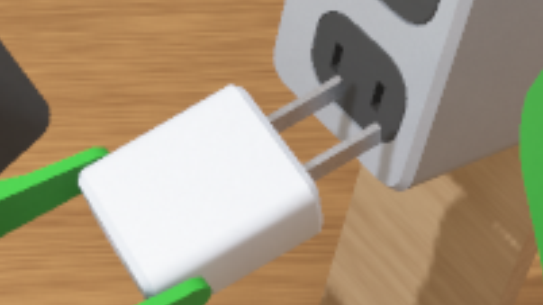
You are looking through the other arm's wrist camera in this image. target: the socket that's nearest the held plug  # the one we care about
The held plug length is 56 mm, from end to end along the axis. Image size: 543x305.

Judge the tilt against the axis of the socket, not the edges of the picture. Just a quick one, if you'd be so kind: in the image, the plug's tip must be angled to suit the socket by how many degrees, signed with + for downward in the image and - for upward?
+10°
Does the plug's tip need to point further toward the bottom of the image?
Yes
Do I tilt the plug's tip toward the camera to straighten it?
No.
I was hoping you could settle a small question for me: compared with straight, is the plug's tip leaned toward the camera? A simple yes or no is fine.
Yes
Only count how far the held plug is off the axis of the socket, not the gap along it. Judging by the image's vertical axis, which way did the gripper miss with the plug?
Down
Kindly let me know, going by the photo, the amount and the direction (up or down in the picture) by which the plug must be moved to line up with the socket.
Up, 6 mm
